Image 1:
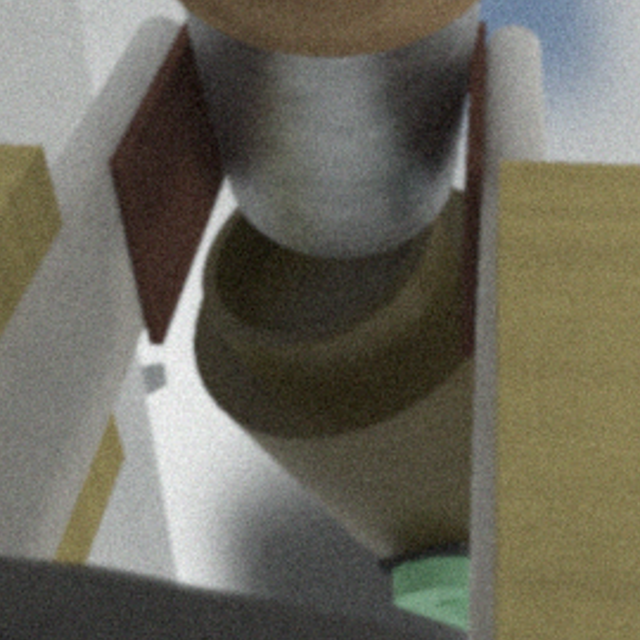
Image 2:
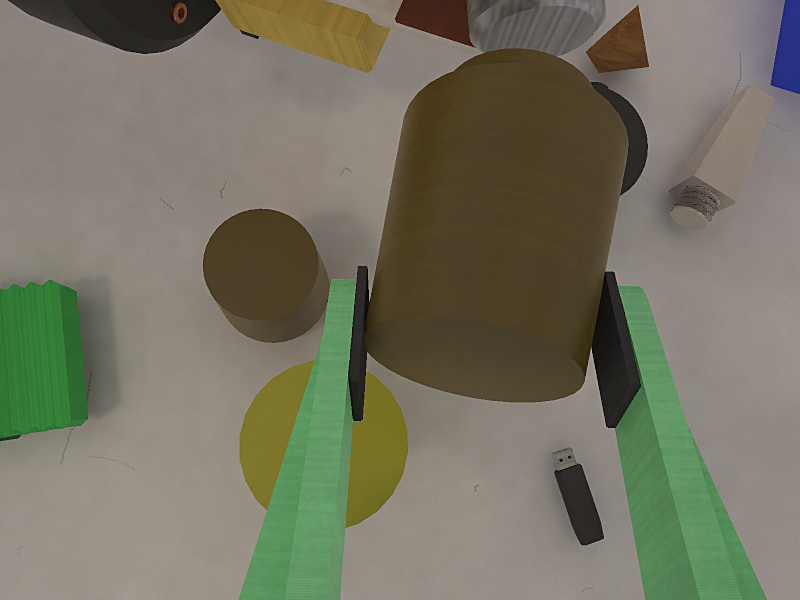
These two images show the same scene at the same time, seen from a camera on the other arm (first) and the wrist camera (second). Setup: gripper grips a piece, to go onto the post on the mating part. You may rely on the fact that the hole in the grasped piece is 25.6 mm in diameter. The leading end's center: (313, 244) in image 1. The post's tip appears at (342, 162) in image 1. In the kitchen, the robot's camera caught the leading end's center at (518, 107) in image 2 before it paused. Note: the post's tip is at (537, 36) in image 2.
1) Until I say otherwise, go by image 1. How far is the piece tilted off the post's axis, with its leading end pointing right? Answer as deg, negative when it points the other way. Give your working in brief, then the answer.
Leading end at (313, 244)
50 mm back along its center line: (436, 450)
If it were straight, that would be at (329, 381)
The difference has a component of 98.8 px right
At about 6.35 px/mm, that's 98.8 / 6.35 = 15.6 mm
Its tail end leans asin(15.6 / 50) = 18° that way, so its leading end points left
Answer: -18
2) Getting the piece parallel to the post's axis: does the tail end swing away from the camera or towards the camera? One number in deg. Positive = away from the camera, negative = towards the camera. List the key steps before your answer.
Leading end at (313, 244)
50 mm back along its center line: (436, 450)
If it were straight, that would be at (329, 381)
The difference has a component of 87.0 px towards the camera
At about 6.11 px/mm, that's 87.0 / 6.11 = 14.2 mm
Its tail end leans asin(14.2 / 50) = 16° that way, so its leading end points away from the camera
Answer: +16
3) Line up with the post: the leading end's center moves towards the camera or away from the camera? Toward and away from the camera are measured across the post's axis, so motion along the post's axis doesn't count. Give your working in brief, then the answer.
Image 1: leading end at (313, 244), post at (342, 162)
Image 2: leading end at (518, 107), post at (537, 36)
Let g be the gap along the axis, d the offset away from image 1's camera, and s the offset to the right in image 1
s ≈ -4.0 mm
In image 1 it looks 9.4 mm out along the axis: 0.51 g - 0.86 d - 0.03 s = 9.4
In image 2 it looks 12.0 mm out along the axis: 0.9 g + 0.12 d - 0.42 s = 12.0
Solving: g = 12.0 mm, d = -3.7 mm
Answer: away
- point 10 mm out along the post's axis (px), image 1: (344, 206)
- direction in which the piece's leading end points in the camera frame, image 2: [0.22, -0.89, 0.40]
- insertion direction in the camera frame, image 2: [-0.06, -0.99, 0.09]
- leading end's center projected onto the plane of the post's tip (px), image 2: (513, 48)
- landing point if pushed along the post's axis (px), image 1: (308, 194)
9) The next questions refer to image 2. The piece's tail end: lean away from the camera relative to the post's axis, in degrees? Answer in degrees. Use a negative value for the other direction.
-22
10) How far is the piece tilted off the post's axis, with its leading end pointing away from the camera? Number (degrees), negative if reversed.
+22
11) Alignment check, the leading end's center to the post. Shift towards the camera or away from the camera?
towards
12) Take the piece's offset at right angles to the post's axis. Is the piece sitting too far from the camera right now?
Yes
